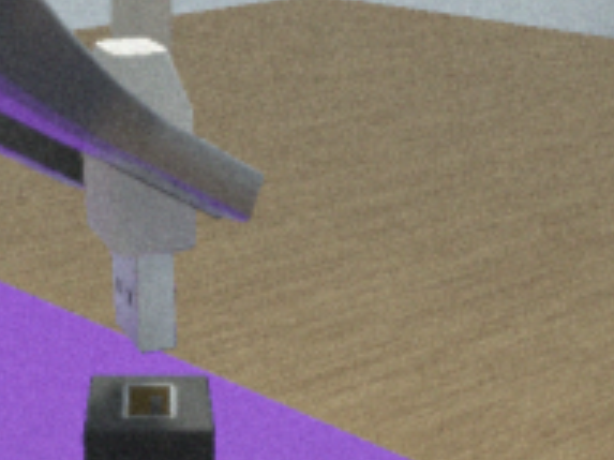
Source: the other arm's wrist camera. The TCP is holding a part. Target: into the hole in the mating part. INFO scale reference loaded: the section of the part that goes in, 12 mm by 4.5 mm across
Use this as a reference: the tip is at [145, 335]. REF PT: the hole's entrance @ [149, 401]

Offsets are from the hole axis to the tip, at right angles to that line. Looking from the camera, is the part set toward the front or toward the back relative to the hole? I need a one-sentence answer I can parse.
It is set toward the back.

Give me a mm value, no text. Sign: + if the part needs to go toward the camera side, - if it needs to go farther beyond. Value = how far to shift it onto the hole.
7

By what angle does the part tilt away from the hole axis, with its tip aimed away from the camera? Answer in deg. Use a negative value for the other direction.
5

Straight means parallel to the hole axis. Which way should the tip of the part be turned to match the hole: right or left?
Left

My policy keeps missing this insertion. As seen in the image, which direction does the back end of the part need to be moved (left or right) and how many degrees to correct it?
Right, 3 degrees

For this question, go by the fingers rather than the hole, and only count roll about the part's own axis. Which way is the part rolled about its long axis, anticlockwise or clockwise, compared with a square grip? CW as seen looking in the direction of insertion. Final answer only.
Clockwise

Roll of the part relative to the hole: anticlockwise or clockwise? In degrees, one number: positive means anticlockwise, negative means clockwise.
15

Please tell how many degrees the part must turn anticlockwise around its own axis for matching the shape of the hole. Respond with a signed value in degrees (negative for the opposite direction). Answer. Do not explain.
-15

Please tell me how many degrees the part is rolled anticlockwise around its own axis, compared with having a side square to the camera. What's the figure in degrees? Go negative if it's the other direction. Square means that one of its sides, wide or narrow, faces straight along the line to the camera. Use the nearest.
14

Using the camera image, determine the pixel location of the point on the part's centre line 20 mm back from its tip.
[136, 166]

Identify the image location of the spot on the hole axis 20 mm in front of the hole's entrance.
[149, 228]

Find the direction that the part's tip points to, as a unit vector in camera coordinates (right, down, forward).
[0.05, 0.89, 0.45]

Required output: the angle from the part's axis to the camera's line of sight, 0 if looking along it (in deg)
71°

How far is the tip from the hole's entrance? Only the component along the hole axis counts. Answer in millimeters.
6 mm

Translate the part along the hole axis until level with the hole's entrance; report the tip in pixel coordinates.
[145, 384]

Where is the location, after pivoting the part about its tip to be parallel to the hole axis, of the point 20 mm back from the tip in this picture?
[145, 163]
